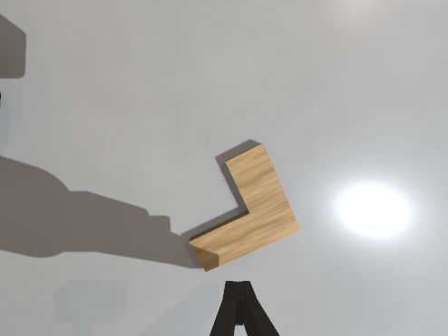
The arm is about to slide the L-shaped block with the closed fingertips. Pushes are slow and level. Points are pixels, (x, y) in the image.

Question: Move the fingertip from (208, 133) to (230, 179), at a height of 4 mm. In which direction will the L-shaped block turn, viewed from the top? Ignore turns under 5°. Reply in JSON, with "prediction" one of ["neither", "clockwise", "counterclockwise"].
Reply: {"prediction": "neither"}
